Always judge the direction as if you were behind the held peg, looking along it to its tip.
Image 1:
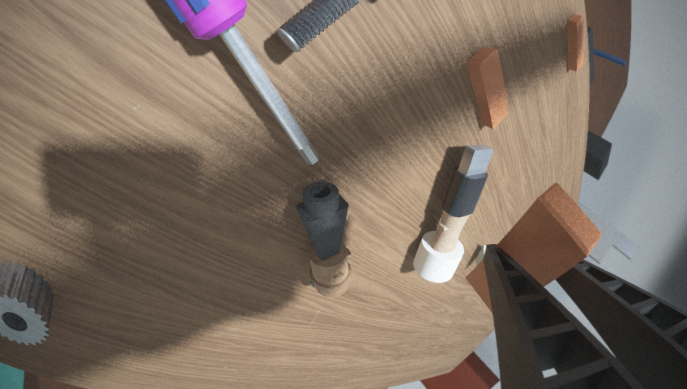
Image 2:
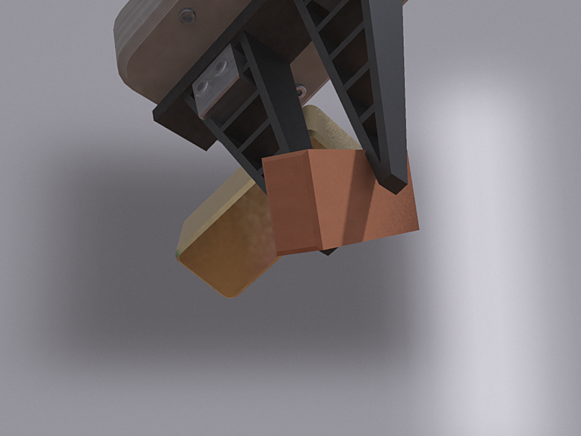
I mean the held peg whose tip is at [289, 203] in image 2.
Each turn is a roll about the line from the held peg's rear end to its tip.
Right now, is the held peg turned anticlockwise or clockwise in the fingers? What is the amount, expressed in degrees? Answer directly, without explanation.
Anticlockwise, 31°

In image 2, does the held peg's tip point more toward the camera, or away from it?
Toward

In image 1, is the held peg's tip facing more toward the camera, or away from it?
Away
